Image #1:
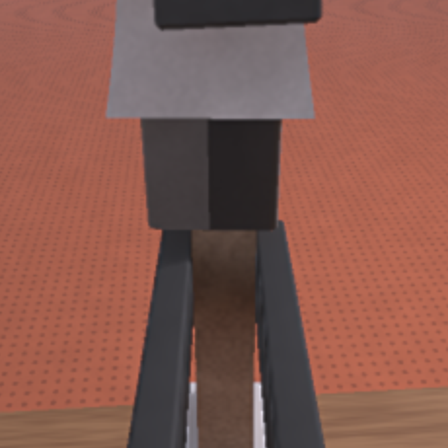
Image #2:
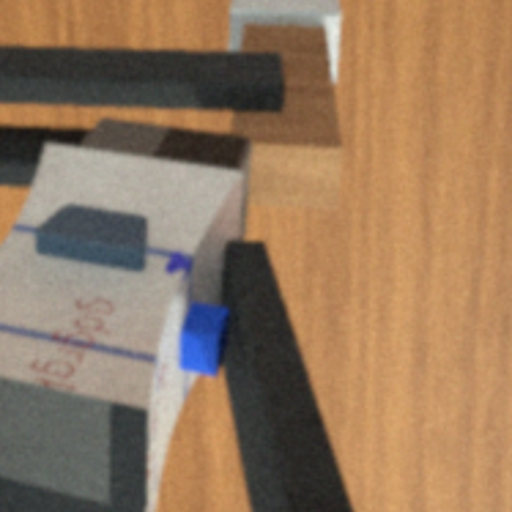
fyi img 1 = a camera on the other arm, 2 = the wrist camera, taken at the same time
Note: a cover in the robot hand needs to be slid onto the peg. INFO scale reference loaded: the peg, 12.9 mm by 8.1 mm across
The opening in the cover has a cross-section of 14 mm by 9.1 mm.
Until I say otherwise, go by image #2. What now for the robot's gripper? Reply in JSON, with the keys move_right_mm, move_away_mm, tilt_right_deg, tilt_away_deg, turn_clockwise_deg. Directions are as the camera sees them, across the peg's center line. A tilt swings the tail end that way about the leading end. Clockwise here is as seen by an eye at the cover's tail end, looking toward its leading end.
{"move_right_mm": 12.8, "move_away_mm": 0.0, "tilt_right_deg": 8, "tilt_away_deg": -1, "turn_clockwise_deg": -1}
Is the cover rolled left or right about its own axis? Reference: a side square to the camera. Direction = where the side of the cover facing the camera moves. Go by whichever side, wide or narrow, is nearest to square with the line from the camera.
left
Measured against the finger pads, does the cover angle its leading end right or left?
right
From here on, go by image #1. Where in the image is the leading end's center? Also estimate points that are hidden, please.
(215, 179)
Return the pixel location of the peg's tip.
(223, 158)
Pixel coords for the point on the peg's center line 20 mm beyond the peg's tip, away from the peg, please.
(221, 8)
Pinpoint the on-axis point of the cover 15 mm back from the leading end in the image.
(213, 57)
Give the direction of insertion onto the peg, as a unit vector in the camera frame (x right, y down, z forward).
[0.01, 0.94, 0.35]
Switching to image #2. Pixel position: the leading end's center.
(172, 176)
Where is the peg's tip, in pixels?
(283, 176)
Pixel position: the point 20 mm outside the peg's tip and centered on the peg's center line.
(283, 269)
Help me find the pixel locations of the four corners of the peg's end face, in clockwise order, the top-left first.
(229, 142), (342, 148), (337, 210), (227, 203)
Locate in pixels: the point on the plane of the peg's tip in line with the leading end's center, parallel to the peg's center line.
(175, 163)
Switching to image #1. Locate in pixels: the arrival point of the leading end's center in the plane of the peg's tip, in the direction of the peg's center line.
(215, 207)
